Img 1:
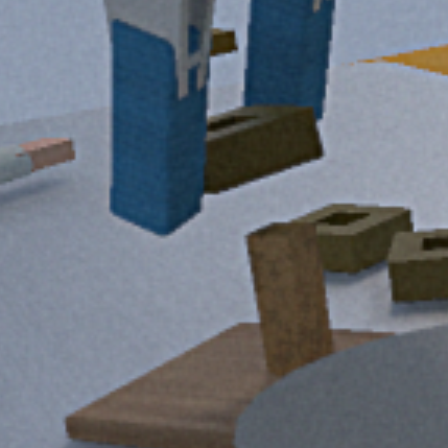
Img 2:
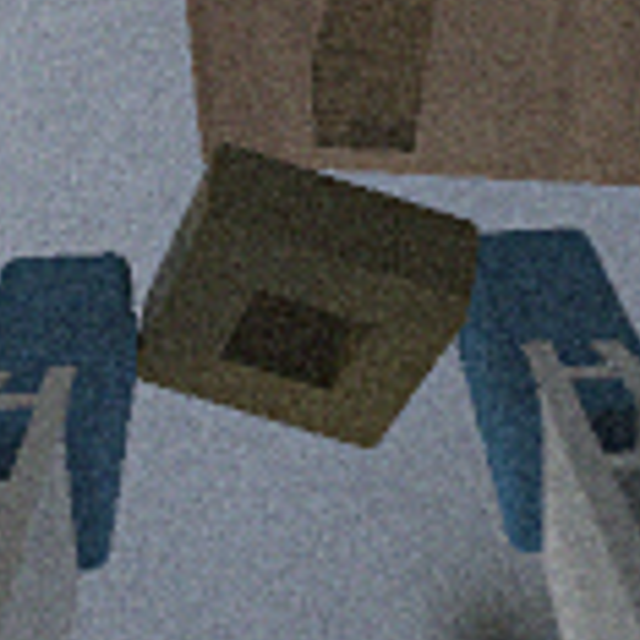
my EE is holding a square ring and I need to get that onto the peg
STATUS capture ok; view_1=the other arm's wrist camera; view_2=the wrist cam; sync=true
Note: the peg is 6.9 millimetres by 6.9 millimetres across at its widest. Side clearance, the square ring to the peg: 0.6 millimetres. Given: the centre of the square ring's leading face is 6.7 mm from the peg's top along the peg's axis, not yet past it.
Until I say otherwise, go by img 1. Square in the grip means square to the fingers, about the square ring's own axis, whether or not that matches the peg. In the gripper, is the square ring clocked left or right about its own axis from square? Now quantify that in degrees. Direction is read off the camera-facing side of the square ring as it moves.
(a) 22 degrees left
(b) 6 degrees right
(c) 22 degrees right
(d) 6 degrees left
a
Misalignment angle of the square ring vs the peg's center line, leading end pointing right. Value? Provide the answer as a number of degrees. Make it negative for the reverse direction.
6
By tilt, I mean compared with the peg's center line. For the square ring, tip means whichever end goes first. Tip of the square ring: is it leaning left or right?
Right.
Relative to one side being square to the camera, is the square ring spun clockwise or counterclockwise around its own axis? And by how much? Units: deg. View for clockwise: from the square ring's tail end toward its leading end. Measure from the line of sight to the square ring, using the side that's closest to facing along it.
counterclockwise, 28 degrees
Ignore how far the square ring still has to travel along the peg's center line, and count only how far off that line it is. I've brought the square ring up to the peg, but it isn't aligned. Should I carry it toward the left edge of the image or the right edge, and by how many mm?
The right edge, 4.6 mm
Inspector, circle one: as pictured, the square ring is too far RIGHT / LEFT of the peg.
Left
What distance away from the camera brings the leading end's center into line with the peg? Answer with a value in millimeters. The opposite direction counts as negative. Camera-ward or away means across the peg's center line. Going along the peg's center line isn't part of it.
-7.7
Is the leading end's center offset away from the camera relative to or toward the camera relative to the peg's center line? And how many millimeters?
away, 7.7 mm
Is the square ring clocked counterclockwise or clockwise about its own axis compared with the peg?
clockwise
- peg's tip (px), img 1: (280, 229)
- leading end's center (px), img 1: (237, 173)
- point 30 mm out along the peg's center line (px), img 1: (244, 0)
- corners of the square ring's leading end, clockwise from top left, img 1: (148, 189), (258, 153), (327, 156), (213, 195)
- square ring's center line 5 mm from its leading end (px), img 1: (227, 137)
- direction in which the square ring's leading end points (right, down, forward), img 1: [0.20, 0.90, 0.38]
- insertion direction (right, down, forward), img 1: [0.10, 0.91, 0.40]
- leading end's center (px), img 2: (305, 263)
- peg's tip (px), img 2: (363, 110)
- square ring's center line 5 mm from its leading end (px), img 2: (297, 318)
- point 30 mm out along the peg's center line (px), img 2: (302, 440)
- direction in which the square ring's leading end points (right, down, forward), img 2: [0.16, -0.74, 0.65]
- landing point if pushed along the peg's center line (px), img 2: (317, 199)
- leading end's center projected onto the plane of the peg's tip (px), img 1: (245, 220)
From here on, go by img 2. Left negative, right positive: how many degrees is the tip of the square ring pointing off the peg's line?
-3°
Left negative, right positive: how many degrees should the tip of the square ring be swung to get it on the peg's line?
3°
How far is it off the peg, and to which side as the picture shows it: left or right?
1.9 mm to the left
